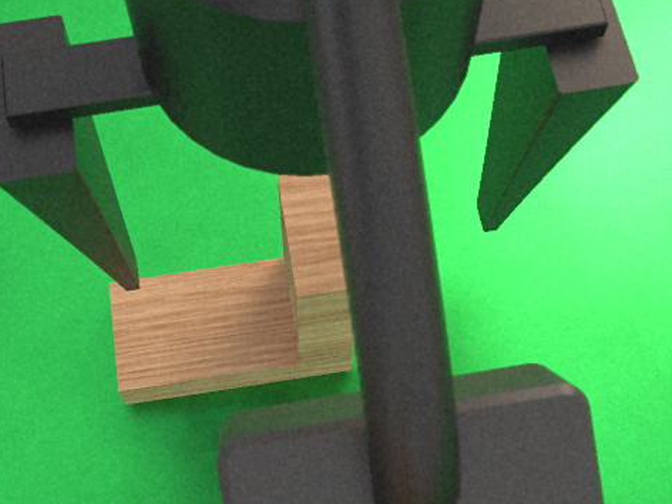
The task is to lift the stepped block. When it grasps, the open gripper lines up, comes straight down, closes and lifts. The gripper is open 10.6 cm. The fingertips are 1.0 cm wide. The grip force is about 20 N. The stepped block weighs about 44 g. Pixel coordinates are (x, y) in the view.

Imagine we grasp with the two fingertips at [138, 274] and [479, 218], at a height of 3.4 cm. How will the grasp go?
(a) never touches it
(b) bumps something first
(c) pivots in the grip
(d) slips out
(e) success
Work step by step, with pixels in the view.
Way in: clear.
The fingers overlap it by 3.8 cm from their tips.
Width at the pads: 1.6 cm
Once gripped, the pads press on it head-on.
Weight: about 44 g
Center of mass: [269, 301], 1.9 cm horizontally from the middle of where it's gripped
The pads can hold that.
Answer: e
